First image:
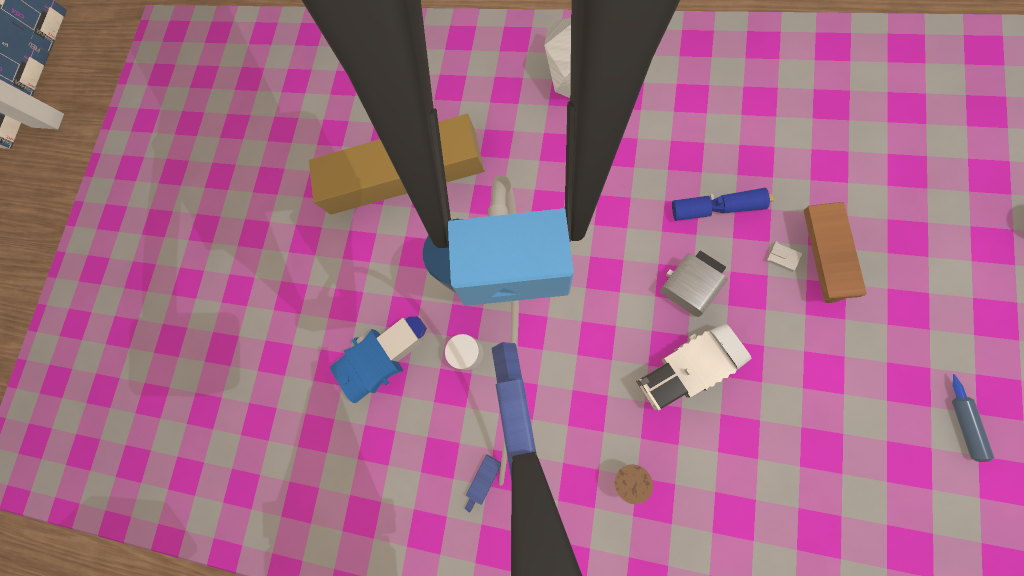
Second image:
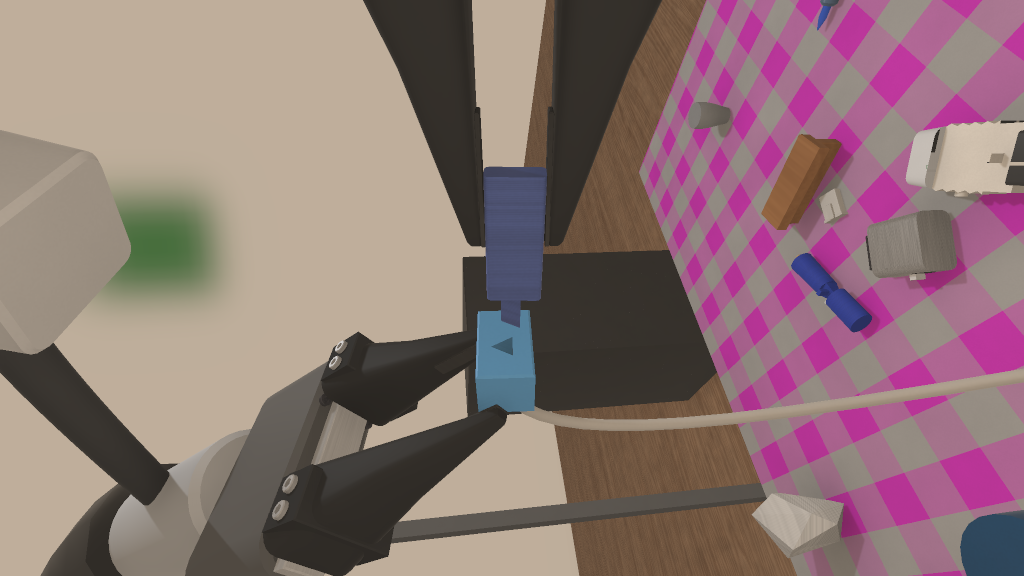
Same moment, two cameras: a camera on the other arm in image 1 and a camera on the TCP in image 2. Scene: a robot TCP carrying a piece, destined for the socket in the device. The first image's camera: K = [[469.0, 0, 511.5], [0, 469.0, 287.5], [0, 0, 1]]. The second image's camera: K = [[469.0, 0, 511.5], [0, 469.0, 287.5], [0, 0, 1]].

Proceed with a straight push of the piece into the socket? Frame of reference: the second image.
Not yet. Tilt the piece's tail end 5° toward the viewer, pivoting on its tip. Shift the piece 2.4 mm to the left and 1.5 mm away from the viewer. Then slide it straight in.
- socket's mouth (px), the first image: [504, 293]
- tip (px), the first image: [503, 344]
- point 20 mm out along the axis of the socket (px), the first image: [512, 379]
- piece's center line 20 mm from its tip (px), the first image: [518, 433]
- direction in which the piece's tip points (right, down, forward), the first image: [-0.17, -0.94, 0.28]
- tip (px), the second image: [513, 321]
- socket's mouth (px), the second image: [505, 346]
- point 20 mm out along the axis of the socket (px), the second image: [503, 293]
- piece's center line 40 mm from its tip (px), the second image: [515, 180]
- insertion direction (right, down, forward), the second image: [0.01, 0.76, 0.65]
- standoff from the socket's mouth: 11.5 mm
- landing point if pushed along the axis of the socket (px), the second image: [513, 350]
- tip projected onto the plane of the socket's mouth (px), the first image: [499, 296]
